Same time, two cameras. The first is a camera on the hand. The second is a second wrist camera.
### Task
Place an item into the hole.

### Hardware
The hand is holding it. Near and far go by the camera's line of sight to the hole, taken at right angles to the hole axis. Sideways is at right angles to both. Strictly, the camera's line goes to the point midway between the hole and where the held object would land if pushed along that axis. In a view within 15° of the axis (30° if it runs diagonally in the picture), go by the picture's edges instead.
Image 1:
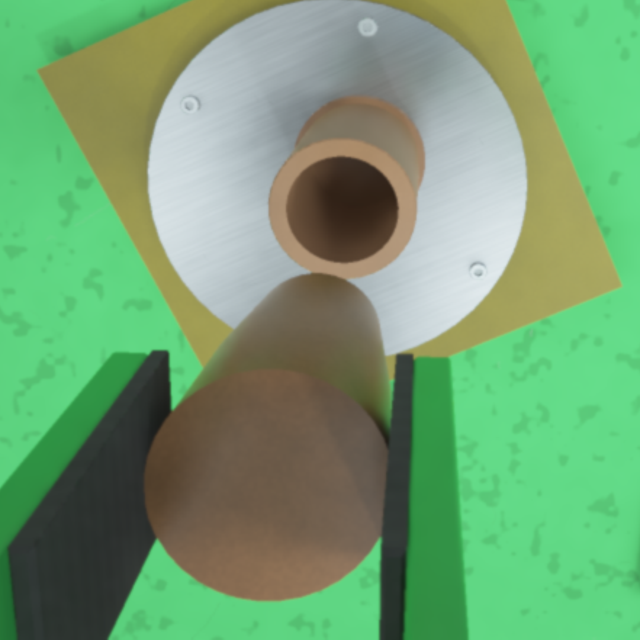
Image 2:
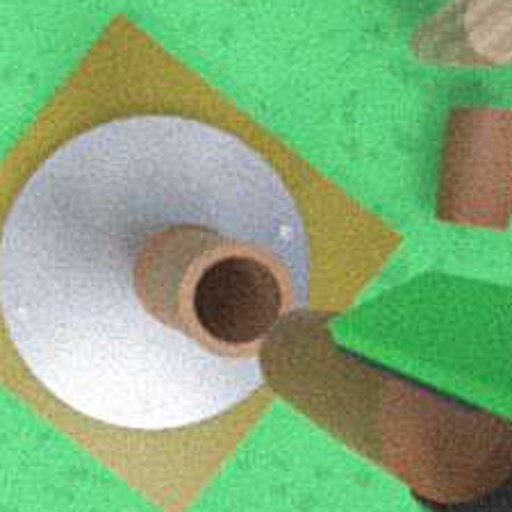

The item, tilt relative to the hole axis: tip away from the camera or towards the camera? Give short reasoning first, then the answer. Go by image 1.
If it were straight, the item would be seen about 30° from end-on
It's seen about 24° from end-on
Its back end leans 30 - 24 = 6° towards the camera, so its tip points away from the camera
=> away

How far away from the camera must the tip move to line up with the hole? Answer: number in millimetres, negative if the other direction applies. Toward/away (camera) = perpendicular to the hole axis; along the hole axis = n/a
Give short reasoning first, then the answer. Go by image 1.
Image 1: tip at (316, 335), hole at (342, 210)
Image 2: tip at (304, 356), hole at (237, 300)
Let g be the gap along the axis, d the offset away from image 1's camera, and s the offset to the right in image 1
s ≈ 2.8 mm
In image 1 it looks 22.9 mm out along the axis: 0.35 g + 0.94 d - 0.02 s = 22.9
In image 2 it looks 18.9 mm out along the axis: 0.41 g - 0.74 d + 0.53 s = 18.9
Solving: g = 51.8 mm, d = 5.1 mm
=> -5.1
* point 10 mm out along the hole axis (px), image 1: (337, 224)
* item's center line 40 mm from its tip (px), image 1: (277, 463)
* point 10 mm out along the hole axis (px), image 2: (250, 306)
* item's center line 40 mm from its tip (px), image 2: (435, 409)
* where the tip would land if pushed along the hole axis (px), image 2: (222, 311)
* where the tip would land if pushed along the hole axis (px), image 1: (347, 232)

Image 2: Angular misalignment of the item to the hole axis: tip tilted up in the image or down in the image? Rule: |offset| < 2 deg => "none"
down

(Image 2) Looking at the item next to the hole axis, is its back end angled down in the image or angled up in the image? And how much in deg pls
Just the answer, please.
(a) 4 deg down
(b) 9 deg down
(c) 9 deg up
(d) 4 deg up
d

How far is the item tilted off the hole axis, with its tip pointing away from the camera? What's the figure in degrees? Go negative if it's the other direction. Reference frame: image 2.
-5

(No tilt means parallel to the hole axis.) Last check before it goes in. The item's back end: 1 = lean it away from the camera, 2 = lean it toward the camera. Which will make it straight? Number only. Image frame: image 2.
2
